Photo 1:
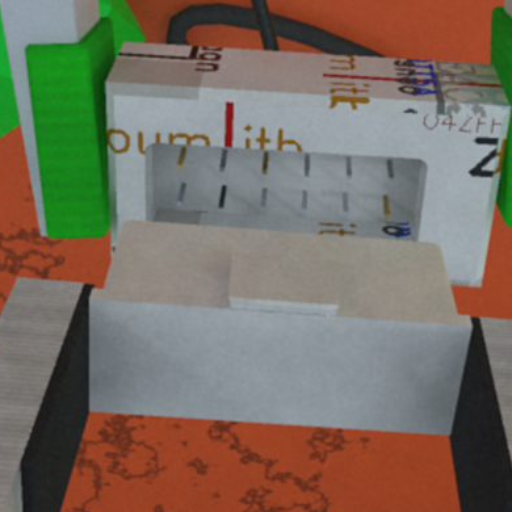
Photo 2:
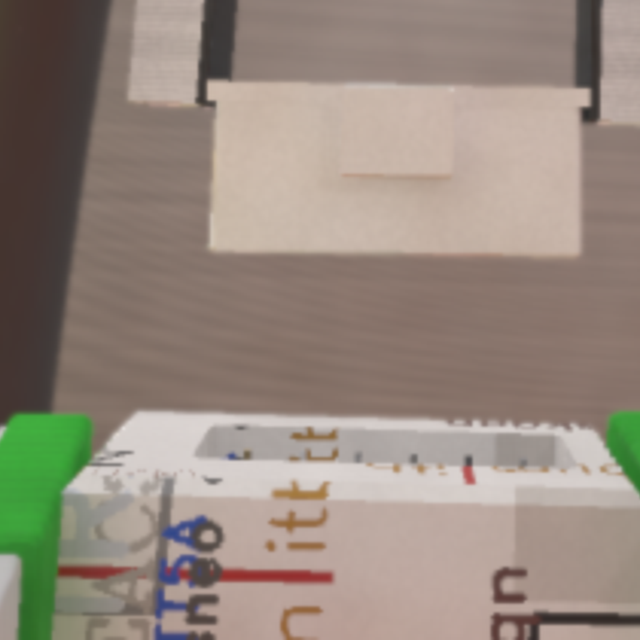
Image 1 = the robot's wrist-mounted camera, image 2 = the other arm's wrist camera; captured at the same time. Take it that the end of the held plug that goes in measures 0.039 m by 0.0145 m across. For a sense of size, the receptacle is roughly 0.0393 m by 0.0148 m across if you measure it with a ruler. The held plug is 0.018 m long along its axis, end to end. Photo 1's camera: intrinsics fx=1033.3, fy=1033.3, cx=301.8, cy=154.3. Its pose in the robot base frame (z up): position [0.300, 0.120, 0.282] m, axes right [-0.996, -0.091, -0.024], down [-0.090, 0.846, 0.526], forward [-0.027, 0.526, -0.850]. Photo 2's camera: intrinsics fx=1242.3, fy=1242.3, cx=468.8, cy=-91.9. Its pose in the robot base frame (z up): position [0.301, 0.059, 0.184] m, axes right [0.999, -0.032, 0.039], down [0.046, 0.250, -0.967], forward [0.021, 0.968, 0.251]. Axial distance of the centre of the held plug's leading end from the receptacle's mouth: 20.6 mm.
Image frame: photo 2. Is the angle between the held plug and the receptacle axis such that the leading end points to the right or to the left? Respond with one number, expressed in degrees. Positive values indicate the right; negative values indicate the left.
1

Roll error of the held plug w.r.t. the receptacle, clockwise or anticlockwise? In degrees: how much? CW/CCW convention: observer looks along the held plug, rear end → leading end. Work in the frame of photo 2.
clockwise, 2°

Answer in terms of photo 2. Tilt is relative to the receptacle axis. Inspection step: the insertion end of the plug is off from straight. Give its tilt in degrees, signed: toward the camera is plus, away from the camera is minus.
-2°

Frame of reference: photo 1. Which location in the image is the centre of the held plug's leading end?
(278, 280)

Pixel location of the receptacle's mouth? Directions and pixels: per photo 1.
(284, 197)

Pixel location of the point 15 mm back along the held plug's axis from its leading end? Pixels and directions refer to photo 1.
(277, 355)

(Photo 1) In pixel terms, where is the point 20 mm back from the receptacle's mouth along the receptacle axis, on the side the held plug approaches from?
(278, 277)

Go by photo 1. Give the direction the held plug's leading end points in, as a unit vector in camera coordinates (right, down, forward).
[-0.01, -0.44, 0.90]

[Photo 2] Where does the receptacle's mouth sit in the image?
(387, 445)

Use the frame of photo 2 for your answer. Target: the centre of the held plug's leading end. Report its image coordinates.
(397, 246)

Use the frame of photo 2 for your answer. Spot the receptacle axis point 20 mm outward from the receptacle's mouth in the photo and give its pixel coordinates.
(396, 252)

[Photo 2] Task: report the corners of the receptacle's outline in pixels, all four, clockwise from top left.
(211, 424), (560, 434), (580, 469), (190, 458)

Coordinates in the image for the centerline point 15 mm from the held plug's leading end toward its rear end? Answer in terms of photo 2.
(400, 108)

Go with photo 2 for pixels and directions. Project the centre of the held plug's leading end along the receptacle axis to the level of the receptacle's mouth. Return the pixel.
(387, 445)

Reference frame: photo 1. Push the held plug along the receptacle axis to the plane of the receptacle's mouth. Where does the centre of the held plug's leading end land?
(284, 197)

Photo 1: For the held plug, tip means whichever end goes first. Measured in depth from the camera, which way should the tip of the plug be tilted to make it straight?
Toward the camera

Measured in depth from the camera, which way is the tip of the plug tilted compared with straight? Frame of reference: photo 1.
Away from the camera
